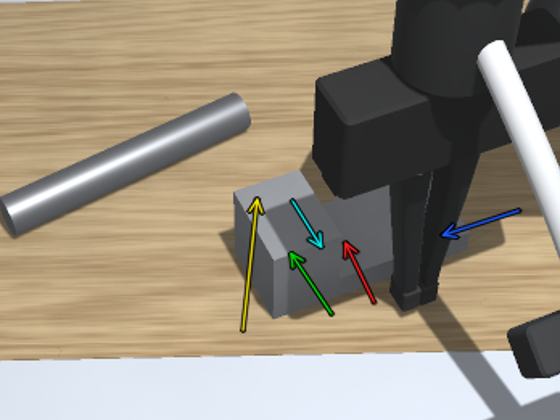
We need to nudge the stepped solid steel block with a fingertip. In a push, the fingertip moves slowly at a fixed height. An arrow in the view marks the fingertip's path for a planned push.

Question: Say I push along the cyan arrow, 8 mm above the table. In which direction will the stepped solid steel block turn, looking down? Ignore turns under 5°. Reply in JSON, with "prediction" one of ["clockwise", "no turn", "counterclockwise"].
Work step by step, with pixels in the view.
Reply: The push goes from (292, 200) to (321, 247).
In the view, it goes mostly down.
The center of mass is at (324, 239). Projected to the push's height, it's at (323, 251).
The push's line passes through the center of mass.
Pushing down, through the center of mass, slides it with almost no turn.
Answer: {"prediction": "no turn"}
